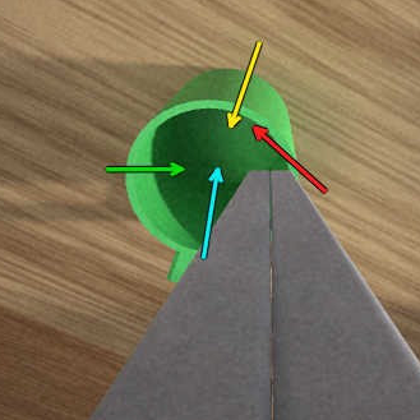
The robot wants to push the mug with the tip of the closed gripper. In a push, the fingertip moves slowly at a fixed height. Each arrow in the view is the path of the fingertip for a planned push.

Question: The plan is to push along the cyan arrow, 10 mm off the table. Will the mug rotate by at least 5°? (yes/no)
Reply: no
